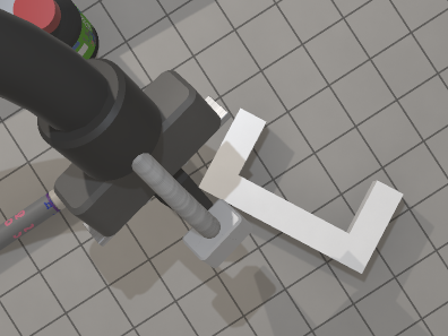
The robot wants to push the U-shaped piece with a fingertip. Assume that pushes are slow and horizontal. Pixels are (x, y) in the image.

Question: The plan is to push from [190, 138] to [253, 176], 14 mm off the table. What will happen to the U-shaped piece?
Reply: It slides along with almost no turn.
